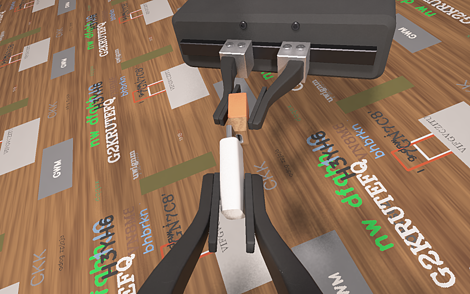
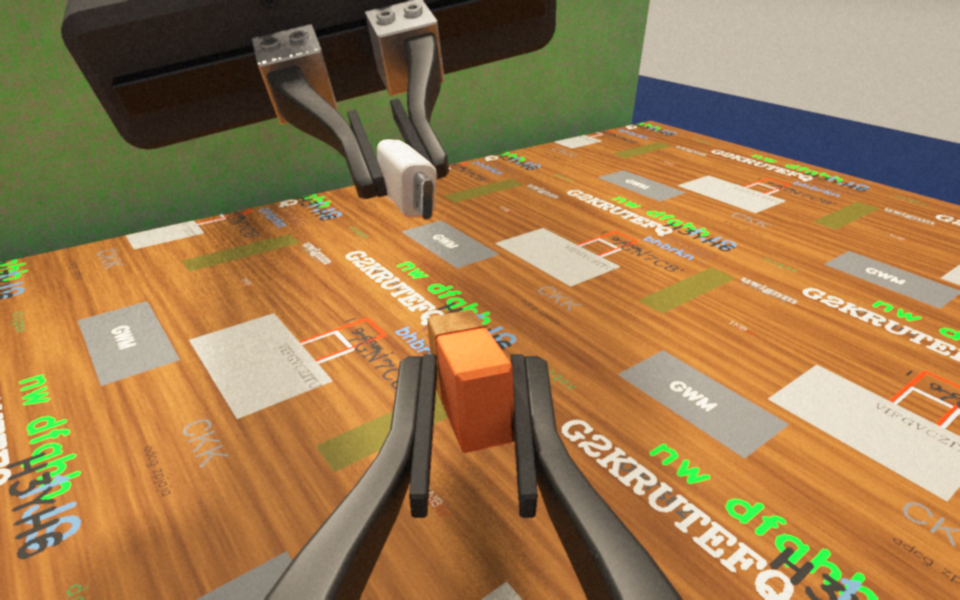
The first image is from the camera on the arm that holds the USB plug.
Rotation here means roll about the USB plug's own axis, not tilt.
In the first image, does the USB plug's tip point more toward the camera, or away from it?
away
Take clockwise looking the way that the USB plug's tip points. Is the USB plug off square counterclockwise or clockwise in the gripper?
counterclockwise
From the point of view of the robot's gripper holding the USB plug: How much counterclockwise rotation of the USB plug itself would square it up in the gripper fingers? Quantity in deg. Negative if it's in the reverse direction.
-16
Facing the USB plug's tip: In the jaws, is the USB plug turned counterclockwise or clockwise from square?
clockwise
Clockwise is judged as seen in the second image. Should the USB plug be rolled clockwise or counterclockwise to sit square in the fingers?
counterclockwise
